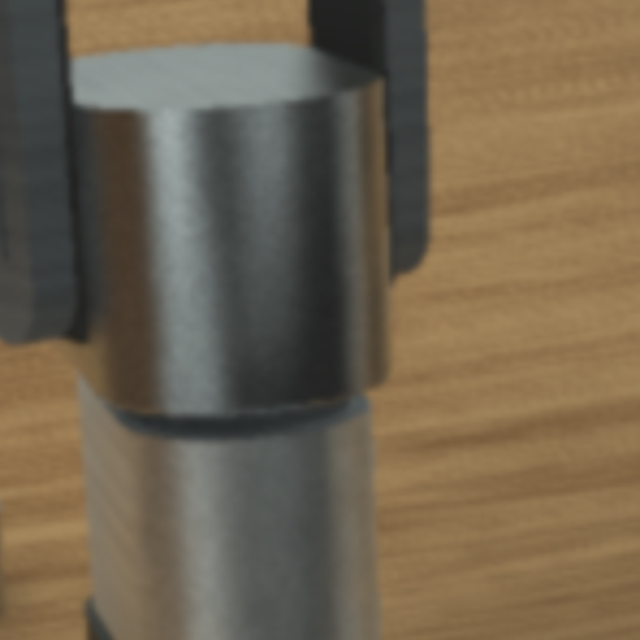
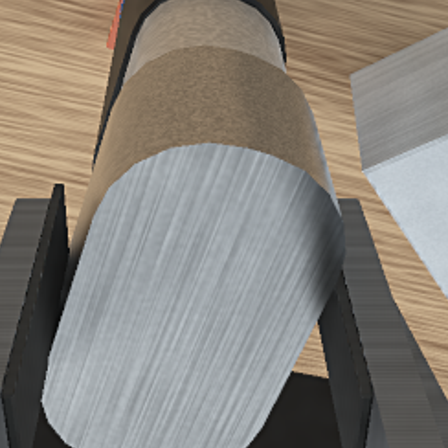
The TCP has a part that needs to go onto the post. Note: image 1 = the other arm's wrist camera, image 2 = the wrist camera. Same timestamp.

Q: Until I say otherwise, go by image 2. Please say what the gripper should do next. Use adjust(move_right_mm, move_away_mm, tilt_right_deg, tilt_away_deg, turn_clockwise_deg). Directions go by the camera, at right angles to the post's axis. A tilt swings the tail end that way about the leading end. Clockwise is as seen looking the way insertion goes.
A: adjust(0.0, 0.0, 0, 0, 0)

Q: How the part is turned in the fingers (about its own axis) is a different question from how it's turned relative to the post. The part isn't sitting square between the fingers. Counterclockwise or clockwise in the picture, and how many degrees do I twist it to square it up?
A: Counterclockwise, 18°
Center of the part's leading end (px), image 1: (215, 355)
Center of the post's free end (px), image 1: (216, 383)
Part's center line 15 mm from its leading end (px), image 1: (206, 199)
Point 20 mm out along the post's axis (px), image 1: (204, 175)
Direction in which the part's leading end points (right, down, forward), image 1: [0.08, 0.96, 0.28]
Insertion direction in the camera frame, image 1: [0.08, 0.96, 0.28]
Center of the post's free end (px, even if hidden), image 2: (184, 197)
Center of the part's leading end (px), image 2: (185, 207)
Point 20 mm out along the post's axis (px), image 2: (184, 280)
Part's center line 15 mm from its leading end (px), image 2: (185, 270)
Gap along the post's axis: 2.8 mm
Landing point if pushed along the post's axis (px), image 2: (185, 197)
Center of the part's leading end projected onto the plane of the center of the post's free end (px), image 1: (217, 383)
